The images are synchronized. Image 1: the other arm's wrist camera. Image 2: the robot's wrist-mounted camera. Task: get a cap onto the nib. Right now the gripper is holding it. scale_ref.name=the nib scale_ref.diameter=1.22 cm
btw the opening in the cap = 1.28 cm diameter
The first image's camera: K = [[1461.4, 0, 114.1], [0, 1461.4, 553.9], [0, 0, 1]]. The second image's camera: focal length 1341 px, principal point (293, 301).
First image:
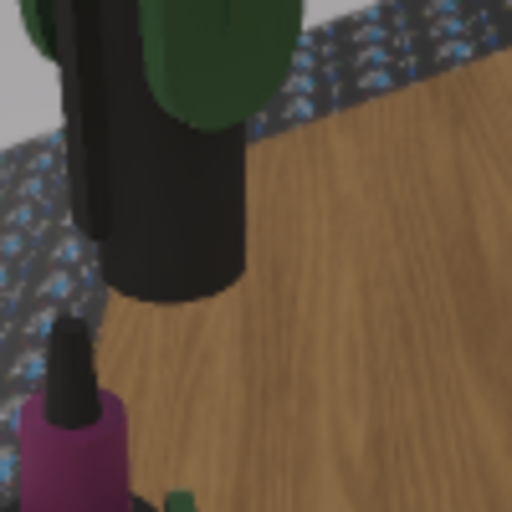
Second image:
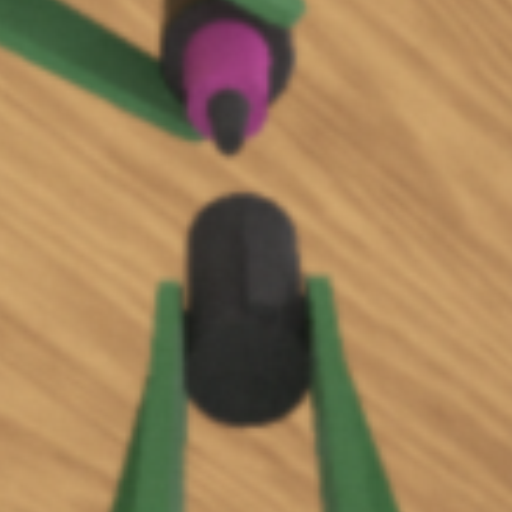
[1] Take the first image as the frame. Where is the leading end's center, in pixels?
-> (172, 266)
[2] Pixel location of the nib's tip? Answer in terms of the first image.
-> (69, 323)
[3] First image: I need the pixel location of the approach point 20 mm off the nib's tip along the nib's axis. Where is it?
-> (61, 127)
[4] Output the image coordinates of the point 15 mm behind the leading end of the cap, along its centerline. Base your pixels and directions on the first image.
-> (167, 129)
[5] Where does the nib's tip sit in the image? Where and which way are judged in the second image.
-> (229, 144)
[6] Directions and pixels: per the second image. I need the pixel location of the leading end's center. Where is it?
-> (242, 241)
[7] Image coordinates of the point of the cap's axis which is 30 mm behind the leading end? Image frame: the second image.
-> (247, 365)
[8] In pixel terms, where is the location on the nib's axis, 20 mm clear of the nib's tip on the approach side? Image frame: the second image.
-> (231, 223)
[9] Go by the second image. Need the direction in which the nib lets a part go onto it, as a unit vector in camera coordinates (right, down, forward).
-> [-0.05, -0.57, 0.82]
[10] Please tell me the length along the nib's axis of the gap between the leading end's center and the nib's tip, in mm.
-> 0.5 mm
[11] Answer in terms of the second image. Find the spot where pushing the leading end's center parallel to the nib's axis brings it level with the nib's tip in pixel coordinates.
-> (242, 238)
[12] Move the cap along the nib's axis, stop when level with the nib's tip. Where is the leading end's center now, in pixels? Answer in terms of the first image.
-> (172, 271)
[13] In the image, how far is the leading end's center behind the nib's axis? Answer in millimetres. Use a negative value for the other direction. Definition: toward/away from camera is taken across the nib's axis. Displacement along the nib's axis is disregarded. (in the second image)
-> 14.5
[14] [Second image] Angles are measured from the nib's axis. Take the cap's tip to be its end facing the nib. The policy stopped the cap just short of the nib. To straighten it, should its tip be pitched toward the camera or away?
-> Its tip should be pitched toward the camera.
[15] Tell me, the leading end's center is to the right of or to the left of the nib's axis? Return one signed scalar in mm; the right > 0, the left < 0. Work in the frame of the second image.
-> 1.3
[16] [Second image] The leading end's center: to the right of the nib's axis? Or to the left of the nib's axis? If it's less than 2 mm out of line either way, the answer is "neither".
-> neither
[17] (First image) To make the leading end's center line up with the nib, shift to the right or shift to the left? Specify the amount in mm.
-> Left, 10.4 mm
